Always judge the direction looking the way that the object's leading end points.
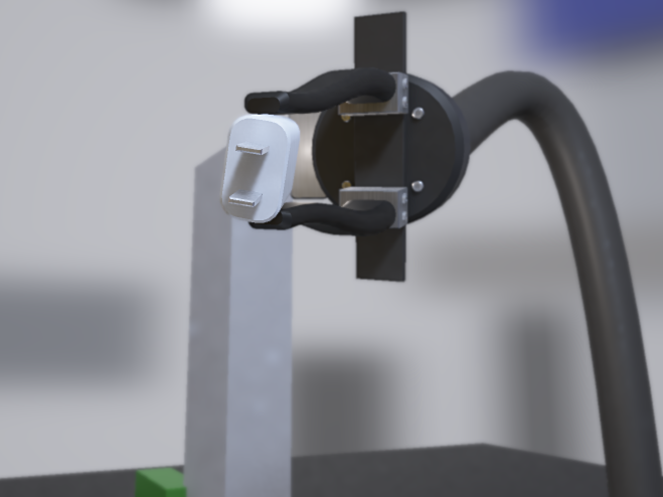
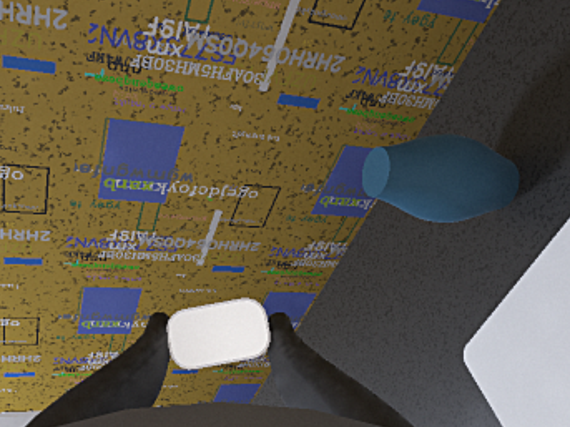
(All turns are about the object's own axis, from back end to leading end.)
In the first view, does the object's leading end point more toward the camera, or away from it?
Toward
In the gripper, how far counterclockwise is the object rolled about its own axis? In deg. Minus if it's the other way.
10
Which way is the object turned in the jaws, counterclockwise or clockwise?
Counterclockwise
